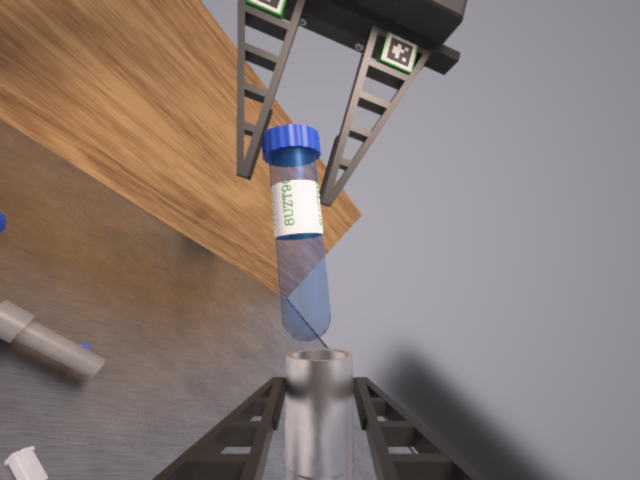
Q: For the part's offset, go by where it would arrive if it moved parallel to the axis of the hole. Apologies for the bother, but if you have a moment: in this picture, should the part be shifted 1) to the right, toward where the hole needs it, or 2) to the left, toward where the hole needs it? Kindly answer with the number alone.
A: 1
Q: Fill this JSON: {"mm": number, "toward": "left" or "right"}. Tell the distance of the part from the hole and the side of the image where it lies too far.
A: {"mm": 4.8, "toward": "left"}
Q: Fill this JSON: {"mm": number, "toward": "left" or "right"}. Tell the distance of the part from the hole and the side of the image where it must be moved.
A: {"mm": 4.8, "toward": "right"}
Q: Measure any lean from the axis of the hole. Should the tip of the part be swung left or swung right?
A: It should be swung left.
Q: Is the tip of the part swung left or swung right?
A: It's swung right.
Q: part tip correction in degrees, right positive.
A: -6
